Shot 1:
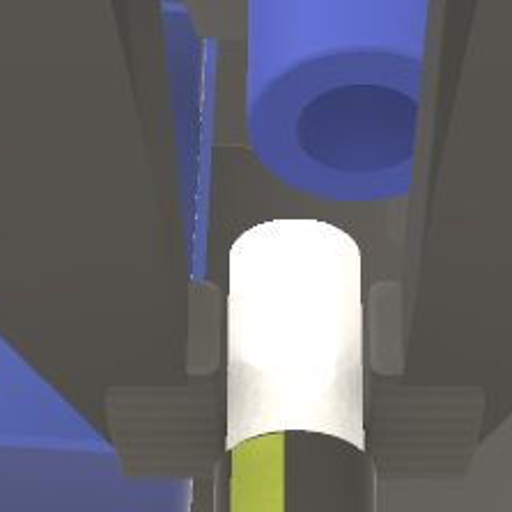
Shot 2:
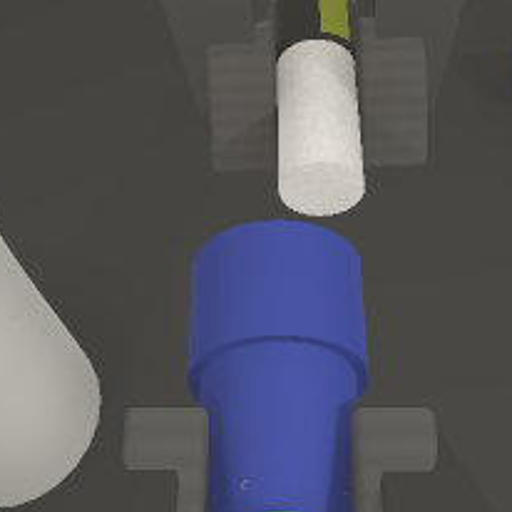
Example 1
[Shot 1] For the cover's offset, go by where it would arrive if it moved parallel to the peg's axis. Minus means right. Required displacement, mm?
6 mm
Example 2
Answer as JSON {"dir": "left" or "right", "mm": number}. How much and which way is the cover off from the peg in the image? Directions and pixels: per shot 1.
{"dir": "right", "mm": 6}
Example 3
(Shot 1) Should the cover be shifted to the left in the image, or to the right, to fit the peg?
It should be shifted to the left.
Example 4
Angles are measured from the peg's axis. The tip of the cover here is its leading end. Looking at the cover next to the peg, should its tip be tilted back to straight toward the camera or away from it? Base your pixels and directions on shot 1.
Its tip should be tilted back away from the camera.
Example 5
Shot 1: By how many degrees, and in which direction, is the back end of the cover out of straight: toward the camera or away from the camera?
2°, away from the camera
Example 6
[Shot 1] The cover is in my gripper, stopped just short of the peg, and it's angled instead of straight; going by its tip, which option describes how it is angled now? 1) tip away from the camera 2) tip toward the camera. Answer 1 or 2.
2
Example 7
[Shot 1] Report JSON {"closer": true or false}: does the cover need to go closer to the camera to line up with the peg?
{"closer": false}
